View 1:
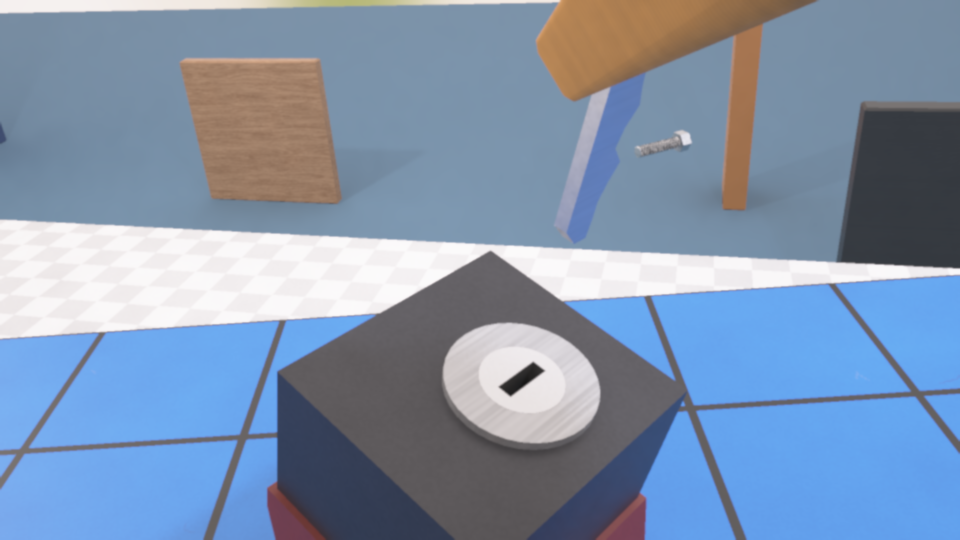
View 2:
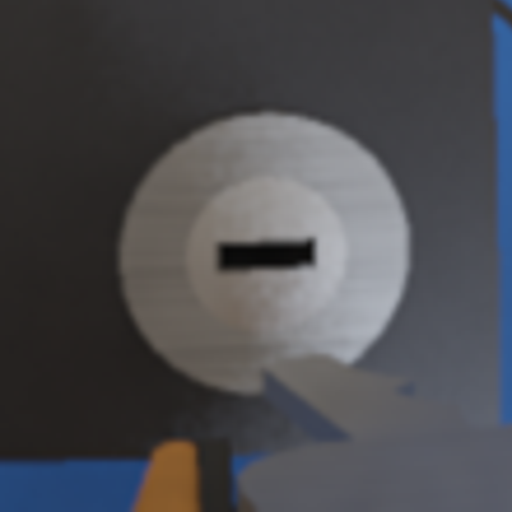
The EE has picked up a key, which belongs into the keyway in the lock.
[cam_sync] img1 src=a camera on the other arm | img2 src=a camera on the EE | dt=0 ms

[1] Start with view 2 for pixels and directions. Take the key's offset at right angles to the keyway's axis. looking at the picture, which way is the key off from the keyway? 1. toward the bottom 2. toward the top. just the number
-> 1
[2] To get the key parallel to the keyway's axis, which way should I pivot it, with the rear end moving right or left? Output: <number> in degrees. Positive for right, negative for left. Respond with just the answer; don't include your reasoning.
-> -2
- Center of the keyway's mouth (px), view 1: [522, 378]
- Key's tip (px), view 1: [573, 236]
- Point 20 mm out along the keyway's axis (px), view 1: [547, 285]
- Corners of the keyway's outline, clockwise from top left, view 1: [497, 387], [533, 361], [545, 371], [510, 397]
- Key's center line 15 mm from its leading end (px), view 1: [604, 137]
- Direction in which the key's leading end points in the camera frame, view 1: [-0.17, 0.76, 0.62]
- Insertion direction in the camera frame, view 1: [-0.15, 0.75, 0.64]
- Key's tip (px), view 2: [310, 368]
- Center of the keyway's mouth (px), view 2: [267, 255]
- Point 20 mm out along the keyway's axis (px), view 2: [319, 286]
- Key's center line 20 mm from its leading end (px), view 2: [399, 430]
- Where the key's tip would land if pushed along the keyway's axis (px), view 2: [225, 299]
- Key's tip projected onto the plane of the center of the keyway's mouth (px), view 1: [525, 404]
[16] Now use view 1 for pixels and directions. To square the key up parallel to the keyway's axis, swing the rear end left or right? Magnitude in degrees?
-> 1° left
